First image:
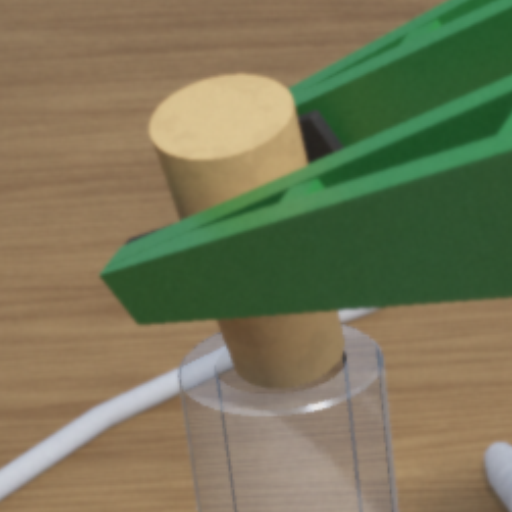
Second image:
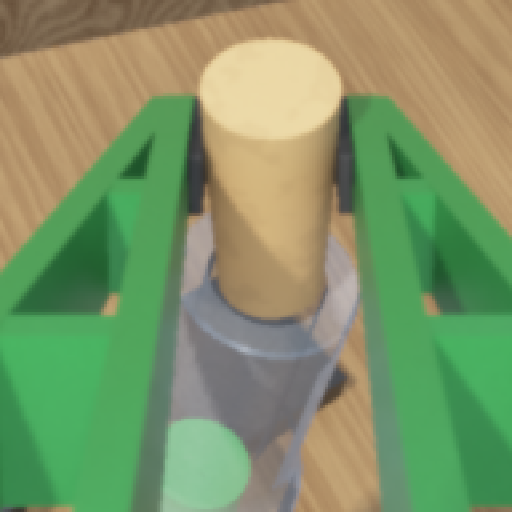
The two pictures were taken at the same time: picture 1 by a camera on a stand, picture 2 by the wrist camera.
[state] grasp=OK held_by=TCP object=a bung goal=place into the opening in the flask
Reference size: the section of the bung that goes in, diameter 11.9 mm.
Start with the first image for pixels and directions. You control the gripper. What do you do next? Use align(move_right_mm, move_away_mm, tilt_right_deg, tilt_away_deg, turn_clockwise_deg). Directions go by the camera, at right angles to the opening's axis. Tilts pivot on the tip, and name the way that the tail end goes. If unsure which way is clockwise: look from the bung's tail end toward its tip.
align(-0.9, 0.6, 7, 10, 0)
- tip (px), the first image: (288, 352)
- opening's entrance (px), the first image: (280, 362)
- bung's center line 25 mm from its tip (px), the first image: (224, 128)
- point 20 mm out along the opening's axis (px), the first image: (256, 164)
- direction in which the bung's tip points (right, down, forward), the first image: [0.10, 0.68, 0.72]
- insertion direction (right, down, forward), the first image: [0.00, 0.82, 0.58]
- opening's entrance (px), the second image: (268, 275)
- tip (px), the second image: (270, 275)
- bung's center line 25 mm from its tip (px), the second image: (270, 97)
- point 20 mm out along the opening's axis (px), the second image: (314, 143)
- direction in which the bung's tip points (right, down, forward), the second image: [0.01, 0.76, 0.65]
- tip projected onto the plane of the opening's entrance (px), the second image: (268, 283)
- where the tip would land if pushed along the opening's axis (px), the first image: (290, 364)
